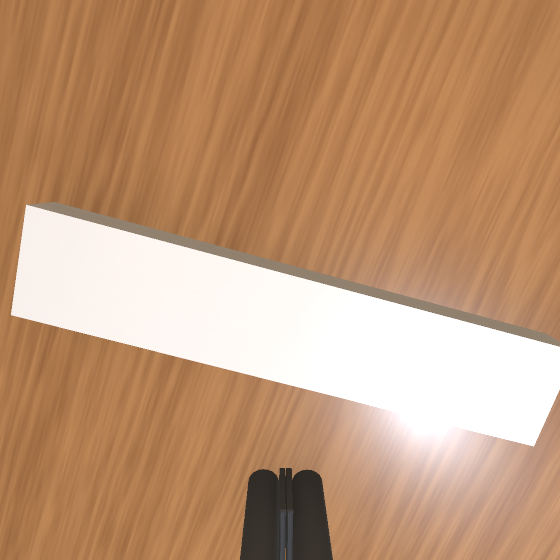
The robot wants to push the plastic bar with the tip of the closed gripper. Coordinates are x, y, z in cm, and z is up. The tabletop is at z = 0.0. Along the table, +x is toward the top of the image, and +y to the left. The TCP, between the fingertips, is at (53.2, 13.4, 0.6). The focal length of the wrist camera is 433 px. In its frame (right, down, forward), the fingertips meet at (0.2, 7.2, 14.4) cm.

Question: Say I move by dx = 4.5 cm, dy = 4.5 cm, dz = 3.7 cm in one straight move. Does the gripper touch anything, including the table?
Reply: No.
